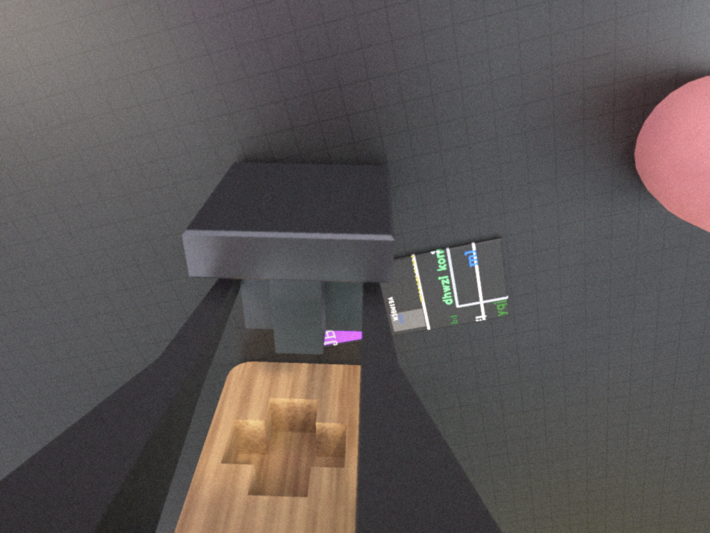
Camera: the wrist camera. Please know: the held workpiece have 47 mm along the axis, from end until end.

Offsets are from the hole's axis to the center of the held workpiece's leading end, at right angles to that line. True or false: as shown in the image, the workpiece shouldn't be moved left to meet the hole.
False

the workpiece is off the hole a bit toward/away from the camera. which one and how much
away, 12.3 mm

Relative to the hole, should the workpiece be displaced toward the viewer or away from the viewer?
Toward the viewer
